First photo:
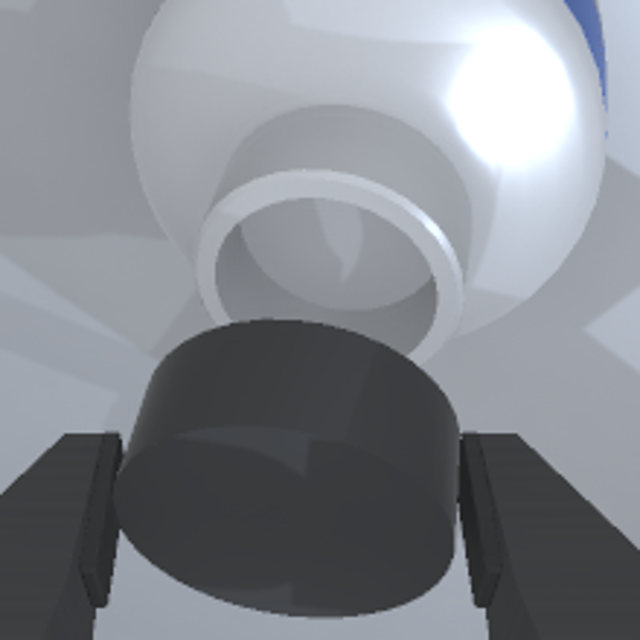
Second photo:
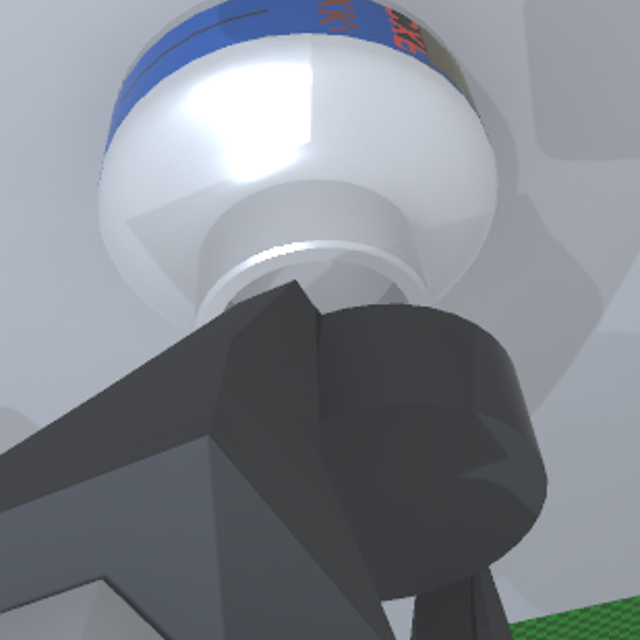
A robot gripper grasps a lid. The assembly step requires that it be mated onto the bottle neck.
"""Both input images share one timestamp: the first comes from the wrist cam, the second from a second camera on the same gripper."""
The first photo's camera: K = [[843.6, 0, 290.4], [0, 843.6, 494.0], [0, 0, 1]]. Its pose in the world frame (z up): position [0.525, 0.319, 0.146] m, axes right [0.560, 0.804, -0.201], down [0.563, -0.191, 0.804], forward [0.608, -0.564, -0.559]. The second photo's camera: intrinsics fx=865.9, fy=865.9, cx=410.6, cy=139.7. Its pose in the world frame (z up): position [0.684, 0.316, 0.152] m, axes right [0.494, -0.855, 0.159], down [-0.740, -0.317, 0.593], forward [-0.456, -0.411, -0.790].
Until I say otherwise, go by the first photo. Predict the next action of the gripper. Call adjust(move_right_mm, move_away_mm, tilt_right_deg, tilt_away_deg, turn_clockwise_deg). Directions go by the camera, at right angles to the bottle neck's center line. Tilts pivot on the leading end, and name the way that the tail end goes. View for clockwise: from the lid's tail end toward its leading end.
adjust(-1.7, -7.9, -3, 1, 0)
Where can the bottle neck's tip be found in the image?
[324, 295]
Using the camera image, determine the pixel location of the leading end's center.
[300, 435]
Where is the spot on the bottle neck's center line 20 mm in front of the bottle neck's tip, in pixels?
[297, 397]
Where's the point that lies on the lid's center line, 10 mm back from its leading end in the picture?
[289, 493]
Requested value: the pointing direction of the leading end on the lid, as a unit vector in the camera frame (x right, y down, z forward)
[0.15, -0.81, 0.57]
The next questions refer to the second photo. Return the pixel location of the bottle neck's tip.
[316, 330]
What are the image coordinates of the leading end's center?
[372, 409]
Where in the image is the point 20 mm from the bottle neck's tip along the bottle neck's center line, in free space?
[326, 432]
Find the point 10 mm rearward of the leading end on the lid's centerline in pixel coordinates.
[379, 468]
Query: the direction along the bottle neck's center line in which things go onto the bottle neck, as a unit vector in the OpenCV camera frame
[-0.16, -0.59, 0.79]
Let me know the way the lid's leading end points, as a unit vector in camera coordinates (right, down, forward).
[-0.14, -0.56, 0.82]
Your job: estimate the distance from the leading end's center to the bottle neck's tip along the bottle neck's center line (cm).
1.99
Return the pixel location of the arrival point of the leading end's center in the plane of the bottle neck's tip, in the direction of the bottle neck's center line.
[357, 310]
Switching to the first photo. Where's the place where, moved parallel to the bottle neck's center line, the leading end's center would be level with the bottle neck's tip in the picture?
[325, 336]
